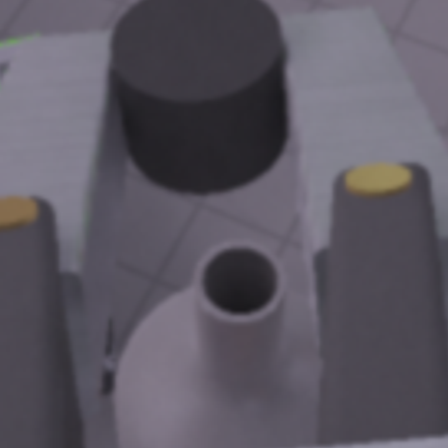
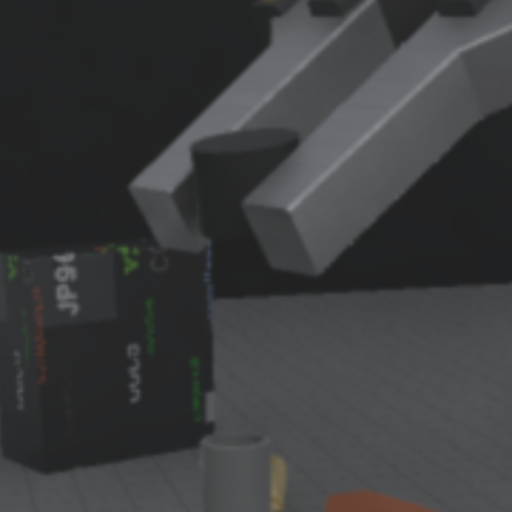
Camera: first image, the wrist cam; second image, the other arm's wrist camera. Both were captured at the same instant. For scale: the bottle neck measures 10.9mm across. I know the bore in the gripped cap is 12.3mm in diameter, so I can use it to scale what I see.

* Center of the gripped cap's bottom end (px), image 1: [207, 135]
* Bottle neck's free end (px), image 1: [240, 280]
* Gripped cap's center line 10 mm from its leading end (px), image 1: [198, 61]
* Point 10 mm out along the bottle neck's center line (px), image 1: [241, 237]
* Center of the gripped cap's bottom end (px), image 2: [253, 227]
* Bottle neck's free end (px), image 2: [235, 439]
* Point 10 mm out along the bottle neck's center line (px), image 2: [233, 376]
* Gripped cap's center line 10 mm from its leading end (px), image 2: [246, 159]
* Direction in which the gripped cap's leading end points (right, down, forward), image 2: [0.12, 0.90, 0.43]
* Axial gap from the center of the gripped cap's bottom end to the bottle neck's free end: 0.0326 m
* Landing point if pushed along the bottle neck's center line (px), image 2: [257, 441]
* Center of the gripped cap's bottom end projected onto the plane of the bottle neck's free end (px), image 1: [209, 292]

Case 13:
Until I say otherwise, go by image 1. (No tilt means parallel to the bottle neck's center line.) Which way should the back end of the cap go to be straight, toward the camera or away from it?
Toward the camera, by 10°.

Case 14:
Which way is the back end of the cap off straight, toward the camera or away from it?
Away from the camera, by 10°.

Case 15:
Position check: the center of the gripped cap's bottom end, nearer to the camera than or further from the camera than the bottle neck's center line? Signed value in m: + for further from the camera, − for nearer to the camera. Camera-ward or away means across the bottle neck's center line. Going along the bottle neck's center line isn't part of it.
-0.0015

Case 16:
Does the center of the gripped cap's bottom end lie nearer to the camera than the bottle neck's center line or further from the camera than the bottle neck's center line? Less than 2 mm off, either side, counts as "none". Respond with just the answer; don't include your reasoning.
none

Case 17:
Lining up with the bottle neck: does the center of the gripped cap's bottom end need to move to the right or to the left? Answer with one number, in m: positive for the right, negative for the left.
0.0036

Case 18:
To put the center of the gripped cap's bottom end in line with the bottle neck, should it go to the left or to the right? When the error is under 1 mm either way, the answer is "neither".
Right
